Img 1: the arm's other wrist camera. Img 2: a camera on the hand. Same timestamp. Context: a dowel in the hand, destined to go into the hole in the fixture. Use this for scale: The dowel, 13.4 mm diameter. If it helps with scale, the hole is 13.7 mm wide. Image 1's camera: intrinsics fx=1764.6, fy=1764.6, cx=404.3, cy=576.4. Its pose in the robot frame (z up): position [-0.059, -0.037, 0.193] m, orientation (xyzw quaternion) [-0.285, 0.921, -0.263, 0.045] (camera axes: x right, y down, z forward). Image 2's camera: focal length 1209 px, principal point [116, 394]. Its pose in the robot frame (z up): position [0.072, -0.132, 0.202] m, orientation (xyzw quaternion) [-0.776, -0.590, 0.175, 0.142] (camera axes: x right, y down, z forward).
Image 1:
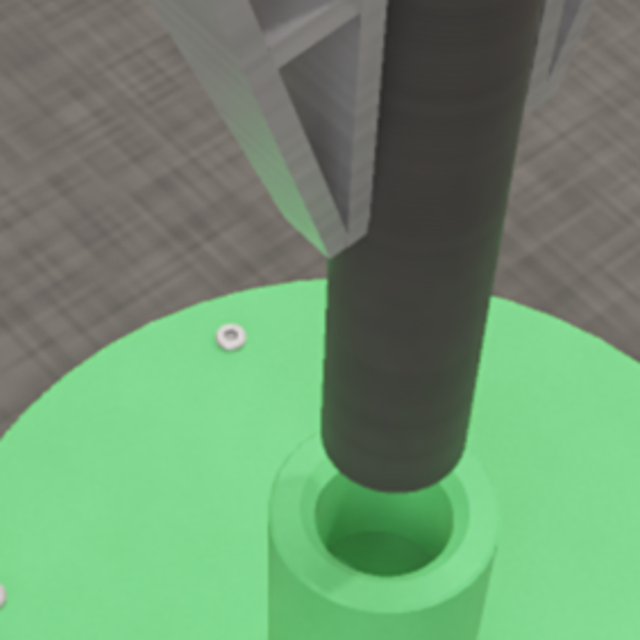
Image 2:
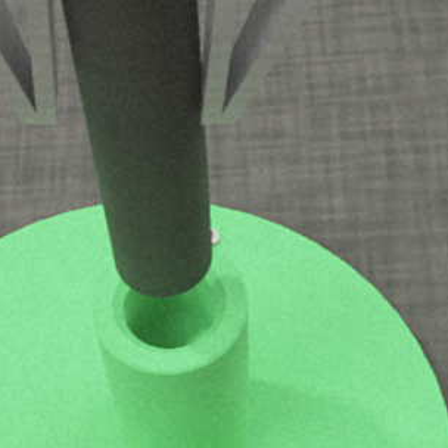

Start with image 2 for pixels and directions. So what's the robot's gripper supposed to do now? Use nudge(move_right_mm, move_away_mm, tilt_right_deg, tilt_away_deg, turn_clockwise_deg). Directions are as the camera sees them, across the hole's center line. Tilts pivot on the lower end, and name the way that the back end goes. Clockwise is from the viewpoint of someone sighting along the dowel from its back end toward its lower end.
nudge(0.0, -0.1, 0, 0, 0)
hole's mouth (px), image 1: [385, 509]
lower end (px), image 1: [393, 432]
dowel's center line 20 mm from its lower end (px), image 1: [409, 287]
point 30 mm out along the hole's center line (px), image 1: [406, 310]
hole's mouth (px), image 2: [169, 302]
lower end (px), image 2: [163, 254]
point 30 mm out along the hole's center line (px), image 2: [153, 180]
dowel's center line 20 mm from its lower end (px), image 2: [151, 165]
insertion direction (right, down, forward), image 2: [0.10, 0.43, 0.90]
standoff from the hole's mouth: 12.9 mm
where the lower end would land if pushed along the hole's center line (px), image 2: [169, 302]
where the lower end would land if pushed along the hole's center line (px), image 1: [385, 509]
